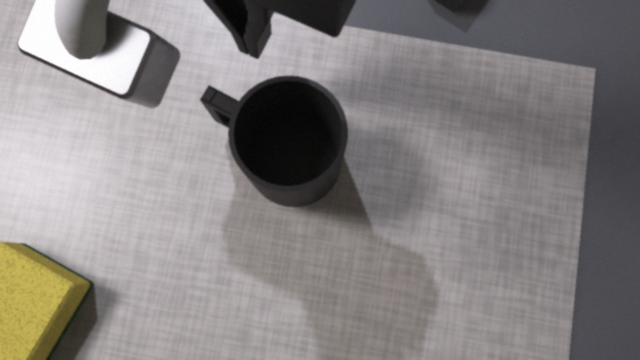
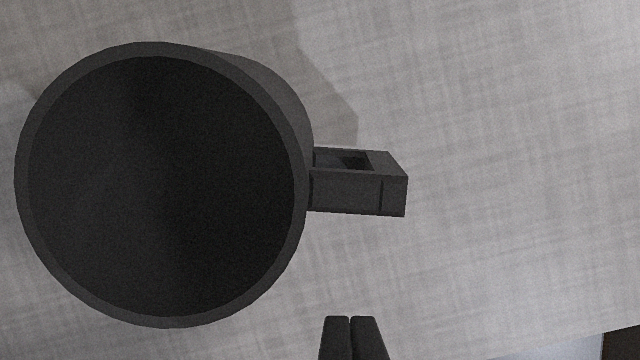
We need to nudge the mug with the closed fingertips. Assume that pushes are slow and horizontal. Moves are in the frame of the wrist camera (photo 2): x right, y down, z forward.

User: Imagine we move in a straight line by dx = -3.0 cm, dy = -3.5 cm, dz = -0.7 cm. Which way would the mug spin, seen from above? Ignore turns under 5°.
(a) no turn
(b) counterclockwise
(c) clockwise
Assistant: a

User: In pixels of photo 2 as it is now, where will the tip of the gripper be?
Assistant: [243, 233]
